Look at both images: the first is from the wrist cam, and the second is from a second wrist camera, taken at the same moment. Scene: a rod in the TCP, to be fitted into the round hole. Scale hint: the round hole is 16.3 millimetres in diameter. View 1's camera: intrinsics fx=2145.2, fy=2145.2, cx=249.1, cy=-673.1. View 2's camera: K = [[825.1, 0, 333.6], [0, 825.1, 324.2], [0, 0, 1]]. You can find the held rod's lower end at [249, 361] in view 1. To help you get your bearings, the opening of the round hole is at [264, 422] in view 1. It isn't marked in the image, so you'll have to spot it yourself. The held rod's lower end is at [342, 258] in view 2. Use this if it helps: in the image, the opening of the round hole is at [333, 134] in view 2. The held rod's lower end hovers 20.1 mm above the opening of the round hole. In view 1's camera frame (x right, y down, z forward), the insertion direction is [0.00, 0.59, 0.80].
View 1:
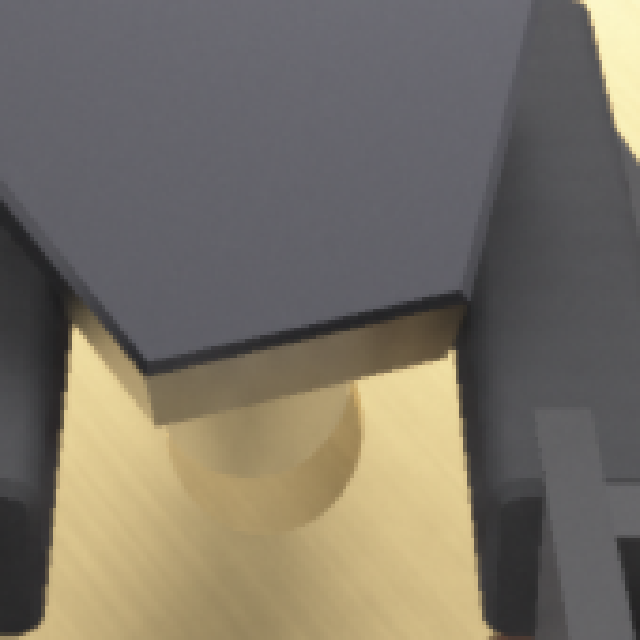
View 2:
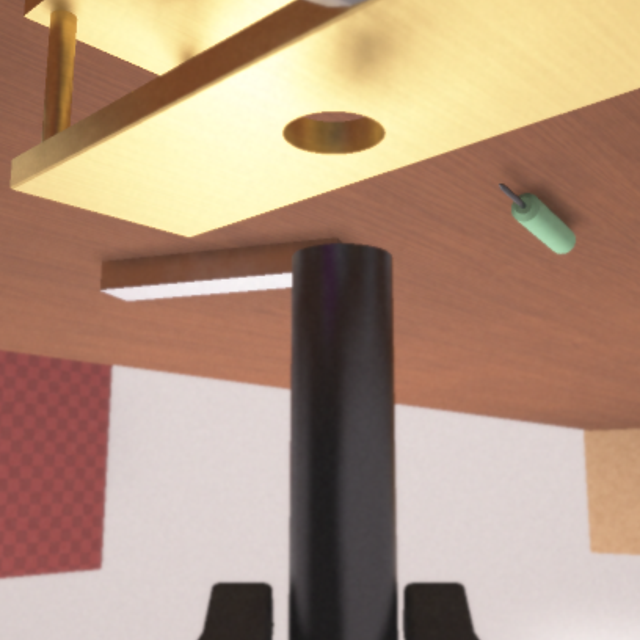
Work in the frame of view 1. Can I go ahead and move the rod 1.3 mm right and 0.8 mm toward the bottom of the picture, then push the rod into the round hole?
Yes. It's already straight, so go ahead.
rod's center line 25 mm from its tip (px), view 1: [249, 289]
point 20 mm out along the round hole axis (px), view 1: [266, 372]
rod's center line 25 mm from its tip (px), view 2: [342, 421]
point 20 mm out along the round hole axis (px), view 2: [333, 256]
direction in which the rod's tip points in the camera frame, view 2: [0.00, -0.98, 0.21]
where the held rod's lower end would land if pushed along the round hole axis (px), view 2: [341, 136]
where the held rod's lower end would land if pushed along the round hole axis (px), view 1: [249, 411]
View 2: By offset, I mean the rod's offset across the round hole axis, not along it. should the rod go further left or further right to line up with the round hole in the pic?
further left
